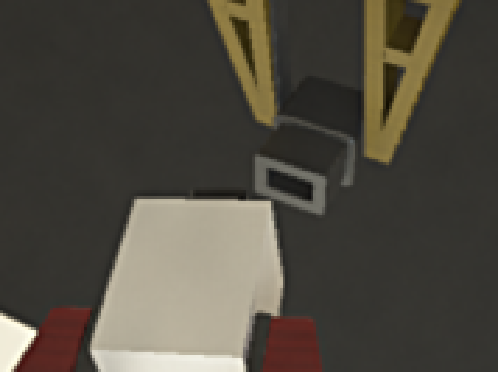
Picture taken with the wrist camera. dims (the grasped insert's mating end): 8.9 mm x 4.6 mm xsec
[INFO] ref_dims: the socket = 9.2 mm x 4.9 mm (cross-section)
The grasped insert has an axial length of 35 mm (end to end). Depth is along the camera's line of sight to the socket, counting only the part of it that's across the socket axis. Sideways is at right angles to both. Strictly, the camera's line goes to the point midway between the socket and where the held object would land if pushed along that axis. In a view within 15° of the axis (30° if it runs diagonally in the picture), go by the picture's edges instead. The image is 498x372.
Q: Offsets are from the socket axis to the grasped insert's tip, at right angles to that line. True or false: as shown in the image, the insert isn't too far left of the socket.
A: False
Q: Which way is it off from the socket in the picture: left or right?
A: Left
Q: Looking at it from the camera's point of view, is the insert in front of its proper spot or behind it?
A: front
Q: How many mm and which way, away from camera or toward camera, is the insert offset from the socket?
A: 11 mm toward the camera.
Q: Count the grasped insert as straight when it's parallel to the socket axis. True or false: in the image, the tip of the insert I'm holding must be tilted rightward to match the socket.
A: True
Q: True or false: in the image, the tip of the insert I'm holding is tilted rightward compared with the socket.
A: False
